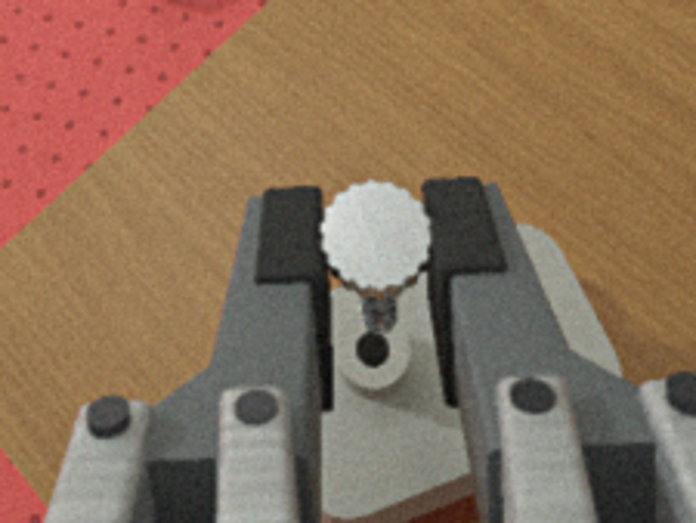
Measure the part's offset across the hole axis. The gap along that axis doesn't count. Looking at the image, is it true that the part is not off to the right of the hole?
No

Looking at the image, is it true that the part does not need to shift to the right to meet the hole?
Yes

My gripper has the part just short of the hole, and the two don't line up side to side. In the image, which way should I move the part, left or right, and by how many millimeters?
Left, 2 mm
